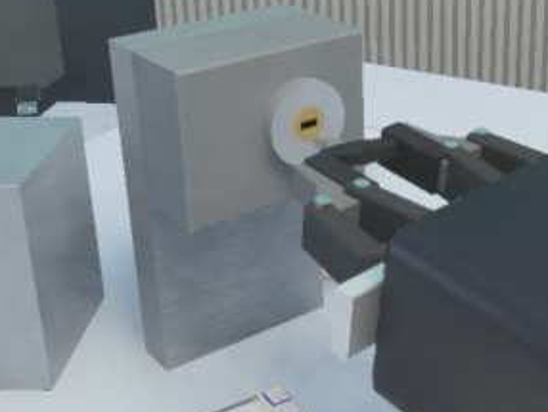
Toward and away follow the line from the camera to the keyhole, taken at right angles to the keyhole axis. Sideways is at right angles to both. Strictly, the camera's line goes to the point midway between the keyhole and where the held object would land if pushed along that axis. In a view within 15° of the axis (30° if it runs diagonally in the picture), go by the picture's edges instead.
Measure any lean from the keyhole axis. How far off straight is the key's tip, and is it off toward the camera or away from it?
19°, away from the camera
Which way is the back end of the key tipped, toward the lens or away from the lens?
Toward the lens
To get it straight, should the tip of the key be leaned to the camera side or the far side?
Lean it 19° to the camera side.
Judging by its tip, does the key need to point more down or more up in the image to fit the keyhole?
up
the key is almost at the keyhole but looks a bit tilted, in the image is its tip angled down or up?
its tip is angled down.
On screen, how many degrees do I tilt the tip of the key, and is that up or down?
4°, up
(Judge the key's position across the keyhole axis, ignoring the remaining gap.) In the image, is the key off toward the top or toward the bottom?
Bottom
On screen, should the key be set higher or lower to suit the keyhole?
higher
